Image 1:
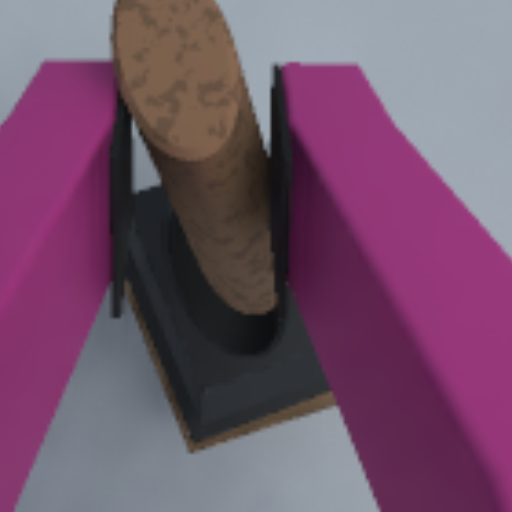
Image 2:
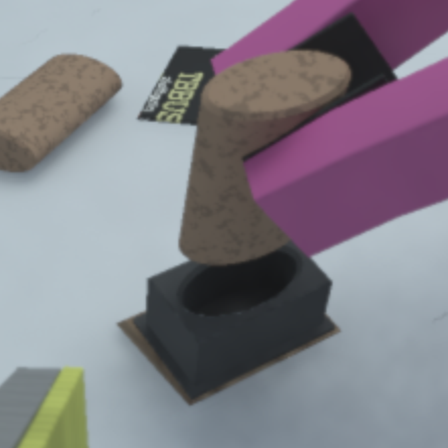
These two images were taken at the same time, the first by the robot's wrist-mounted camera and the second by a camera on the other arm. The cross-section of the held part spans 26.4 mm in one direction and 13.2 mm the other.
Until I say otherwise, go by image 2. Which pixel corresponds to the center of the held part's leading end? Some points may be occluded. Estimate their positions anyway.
(241, 233)

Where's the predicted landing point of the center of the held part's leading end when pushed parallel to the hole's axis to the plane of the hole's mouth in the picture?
(236, 271)

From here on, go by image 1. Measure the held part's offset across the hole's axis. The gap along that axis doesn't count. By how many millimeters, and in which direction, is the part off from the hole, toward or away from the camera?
1 mm away from the camera

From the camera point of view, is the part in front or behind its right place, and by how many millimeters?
Behind, 1 mm

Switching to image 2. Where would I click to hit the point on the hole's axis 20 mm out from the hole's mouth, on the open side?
(250, 208)

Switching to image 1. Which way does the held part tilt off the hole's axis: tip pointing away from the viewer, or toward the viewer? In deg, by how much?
1° away

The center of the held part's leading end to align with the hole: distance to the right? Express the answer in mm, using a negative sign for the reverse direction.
-2

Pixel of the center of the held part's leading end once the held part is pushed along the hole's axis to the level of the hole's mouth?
(236, 264)

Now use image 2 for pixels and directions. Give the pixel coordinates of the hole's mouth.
(241, 278)

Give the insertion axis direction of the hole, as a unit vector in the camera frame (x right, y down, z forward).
[-0.12, 0.66, 0.74]

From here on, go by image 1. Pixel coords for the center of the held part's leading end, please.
(239, 230)

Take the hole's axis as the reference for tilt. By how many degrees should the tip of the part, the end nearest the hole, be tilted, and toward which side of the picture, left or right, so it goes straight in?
11° to the left

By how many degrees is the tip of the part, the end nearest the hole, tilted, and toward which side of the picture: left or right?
11° to the right

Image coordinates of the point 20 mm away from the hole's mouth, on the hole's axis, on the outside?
(226, 205)

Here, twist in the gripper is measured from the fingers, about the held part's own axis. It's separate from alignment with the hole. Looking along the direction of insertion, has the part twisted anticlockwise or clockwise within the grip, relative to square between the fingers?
anticlockwise

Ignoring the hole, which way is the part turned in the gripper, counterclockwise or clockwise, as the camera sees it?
It's turned counterclockwise in the gripper.

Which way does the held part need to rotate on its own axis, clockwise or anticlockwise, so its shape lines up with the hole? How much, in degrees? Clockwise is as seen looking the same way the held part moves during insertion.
8° anticlockwise

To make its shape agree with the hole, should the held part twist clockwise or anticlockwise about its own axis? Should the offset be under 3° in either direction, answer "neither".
Anticlockwise

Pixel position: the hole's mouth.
(223, 268)

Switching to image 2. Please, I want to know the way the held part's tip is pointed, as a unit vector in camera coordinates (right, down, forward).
[-0.16, 0.51, 0.84]

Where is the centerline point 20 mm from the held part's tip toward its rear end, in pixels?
(256, 172)

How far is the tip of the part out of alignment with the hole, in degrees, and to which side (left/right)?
3 degrees, left
